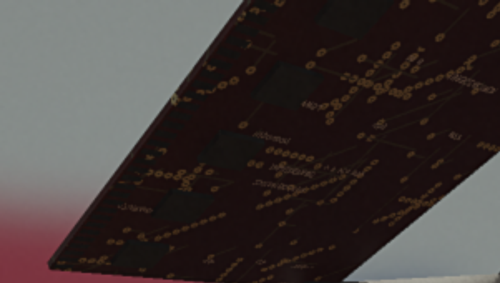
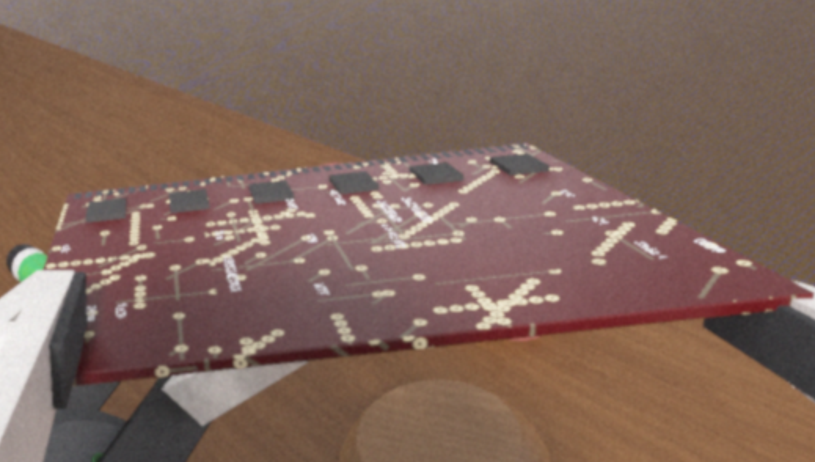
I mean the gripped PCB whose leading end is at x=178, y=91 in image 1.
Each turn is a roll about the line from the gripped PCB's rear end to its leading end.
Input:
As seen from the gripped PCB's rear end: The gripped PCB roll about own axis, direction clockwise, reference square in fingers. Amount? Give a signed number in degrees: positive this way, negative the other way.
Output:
-6
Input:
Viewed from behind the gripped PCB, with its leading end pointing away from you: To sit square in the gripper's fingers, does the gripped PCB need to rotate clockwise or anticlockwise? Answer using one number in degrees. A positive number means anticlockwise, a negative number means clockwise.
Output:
-6
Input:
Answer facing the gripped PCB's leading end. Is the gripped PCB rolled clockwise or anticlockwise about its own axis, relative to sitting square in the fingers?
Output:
Clockwise
